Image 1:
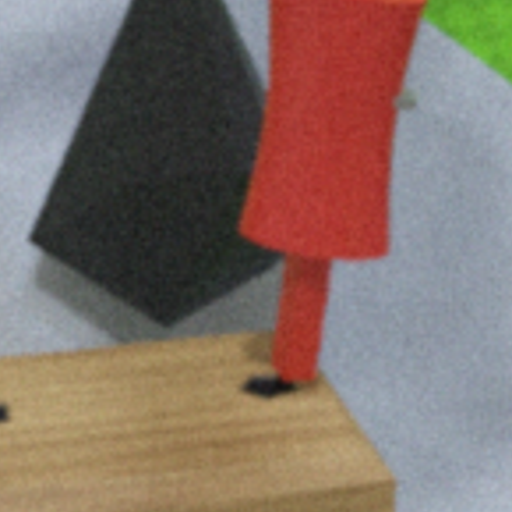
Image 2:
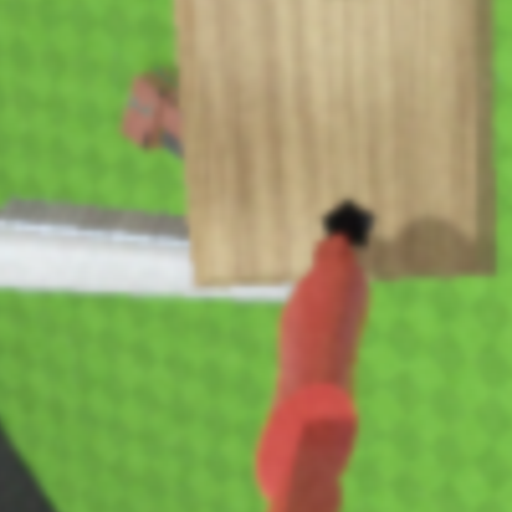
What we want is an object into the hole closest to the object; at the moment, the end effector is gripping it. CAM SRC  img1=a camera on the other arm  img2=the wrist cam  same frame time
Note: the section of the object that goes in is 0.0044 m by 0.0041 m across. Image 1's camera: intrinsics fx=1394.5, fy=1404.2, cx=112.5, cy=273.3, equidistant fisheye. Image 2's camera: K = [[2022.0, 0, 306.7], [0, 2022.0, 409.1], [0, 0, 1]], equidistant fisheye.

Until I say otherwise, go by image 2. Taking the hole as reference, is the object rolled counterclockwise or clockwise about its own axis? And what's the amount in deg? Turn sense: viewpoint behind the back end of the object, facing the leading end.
Clockwise, 23°
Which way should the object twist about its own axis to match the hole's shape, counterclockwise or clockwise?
Counterclockwise
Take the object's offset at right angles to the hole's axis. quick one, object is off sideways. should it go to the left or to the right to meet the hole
to the right
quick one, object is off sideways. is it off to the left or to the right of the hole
to the left
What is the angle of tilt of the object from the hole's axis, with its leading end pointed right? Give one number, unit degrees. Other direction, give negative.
6
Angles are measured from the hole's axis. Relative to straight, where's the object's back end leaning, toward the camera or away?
It's leaning away from the camera.
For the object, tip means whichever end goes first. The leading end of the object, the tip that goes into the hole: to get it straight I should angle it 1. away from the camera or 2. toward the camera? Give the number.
1
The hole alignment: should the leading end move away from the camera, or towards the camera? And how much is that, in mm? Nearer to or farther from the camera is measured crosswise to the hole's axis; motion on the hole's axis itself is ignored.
Towards, 1.9 mm
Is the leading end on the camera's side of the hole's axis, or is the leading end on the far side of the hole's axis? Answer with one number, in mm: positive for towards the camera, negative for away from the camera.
-1.9
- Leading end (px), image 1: (295, 370)
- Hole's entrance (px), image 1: (268, 386)
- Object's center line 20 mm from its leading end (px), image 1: (325, 157)
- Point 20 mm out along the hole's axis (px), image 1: (267, 170)
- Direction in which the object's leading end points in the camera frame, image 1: [-0.07, 0.90, 0.42]
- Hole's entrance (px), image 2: (348, 225)
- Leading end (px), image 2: (333, 253)
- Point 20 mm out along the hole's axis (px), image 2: (358, 306)
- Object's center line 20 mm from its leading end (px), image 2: (318, 357)
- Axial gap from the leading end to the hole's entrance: 2.0 mm
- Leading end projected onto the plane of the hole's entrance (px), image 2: (332, 245)
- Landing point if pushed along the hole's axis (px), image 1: (295, 391)
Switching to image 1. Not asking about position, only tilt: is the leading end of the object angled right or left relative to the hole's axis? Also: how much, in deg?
Left, 7°
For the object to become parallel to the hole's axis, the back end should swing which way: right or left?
Left
